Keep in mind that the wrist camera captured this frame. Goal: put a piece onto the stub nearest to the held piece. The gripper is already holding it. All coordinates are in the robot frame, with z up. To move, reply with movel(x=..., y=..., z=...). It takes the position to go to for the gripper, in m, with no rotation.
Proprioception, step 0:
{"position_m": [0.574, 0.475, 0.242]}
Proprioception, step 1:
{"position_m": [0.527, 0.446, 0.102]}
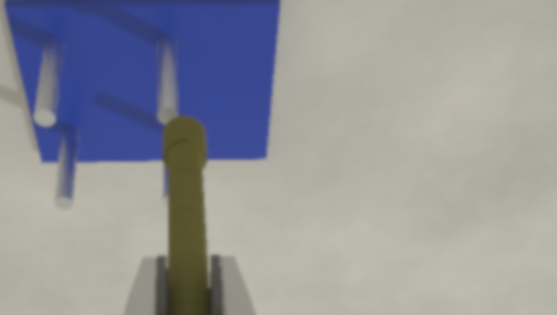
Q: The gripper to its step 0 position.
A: movel(x=0.574, y=0.475, z=0.242)
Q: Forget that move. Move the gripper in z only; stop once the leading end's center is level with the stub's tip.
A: movel(x=0.527, y=0.446, z=0.096)
